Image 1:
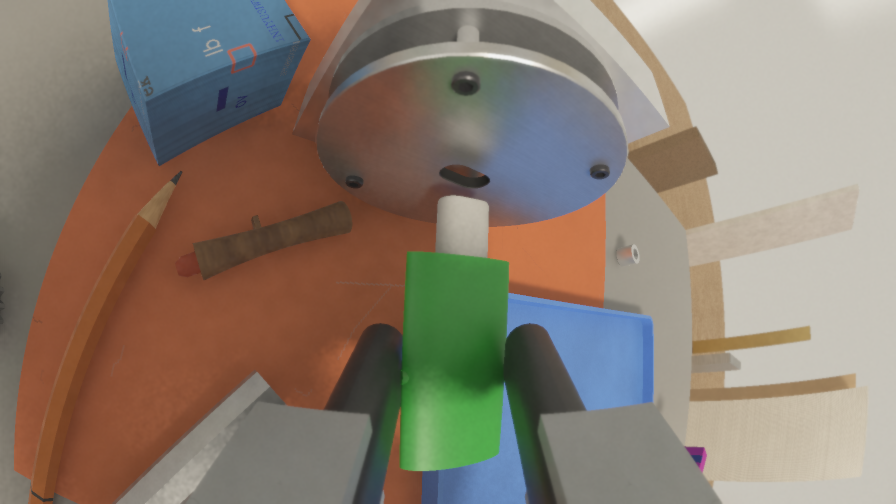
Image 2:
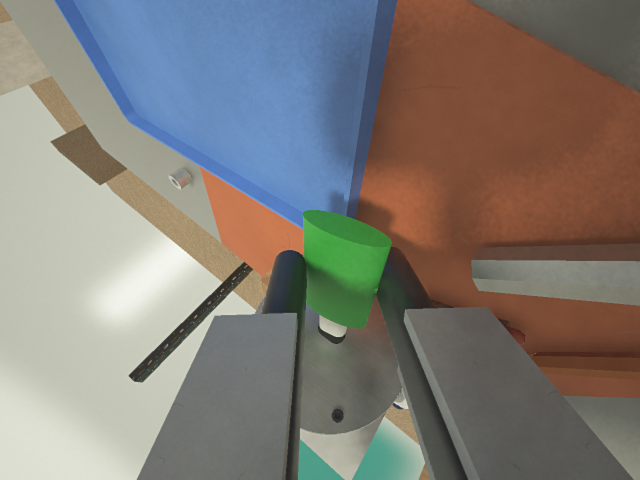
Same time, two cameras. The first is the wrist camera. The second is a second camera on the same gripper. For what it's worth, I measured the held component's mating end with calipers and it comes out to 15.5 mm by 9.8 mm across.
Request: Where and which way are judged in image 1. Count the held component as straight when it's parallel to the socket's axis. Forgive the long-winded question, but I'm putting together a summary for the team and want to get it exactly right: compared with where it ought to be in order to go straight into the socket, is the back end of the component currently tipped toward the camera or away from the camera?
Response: Away
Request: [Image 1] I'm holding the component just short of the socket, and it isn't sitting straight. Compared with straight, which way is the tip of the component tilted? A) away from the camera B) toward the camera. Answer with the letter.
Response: B
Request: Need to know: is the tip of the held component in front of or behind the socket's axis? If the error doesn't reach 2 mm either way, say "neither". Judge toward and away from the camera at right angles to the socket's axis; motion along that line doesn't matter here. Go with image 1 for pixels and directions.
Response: neither
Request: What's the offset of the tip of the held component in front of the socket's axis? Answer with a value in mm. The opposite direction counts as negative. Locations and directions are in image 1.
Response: 0.0
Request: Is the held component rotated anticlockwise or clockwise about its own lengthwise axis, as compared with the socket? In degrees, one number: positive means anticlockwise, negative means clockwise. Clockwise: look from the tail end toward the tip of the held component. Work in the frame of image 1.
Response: 9
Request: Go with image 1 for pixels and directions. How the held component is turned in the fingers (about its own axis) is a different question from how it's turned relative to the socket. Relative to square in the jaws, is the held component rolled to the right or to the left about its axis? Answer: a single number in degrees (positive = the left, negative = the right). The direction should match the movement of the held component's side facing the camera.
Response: -28
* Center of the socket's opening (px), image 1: (464, 177)
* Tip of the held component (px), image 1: (463, 202)
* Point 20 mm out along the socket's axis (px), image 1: (461, 238)
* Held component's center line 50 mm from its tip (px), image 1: (456, 373)
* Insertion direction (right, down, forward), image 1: [0.06, -0.96, 0.28]
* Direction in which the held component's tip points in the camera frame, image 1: [0.04, -0.99, 0.13]
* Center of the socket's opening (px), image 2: (331, 330)
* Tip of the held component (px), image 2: (332, 326)
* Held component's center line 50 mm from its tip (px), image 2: (339, 273)
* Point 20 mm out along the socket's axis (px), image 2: (334, 320)
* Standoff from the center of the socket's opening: 8.4 mm
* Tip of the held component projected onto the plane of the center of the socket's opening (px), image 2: (331, 330)
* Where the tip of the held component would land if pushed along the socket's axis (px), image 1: (464, 177)
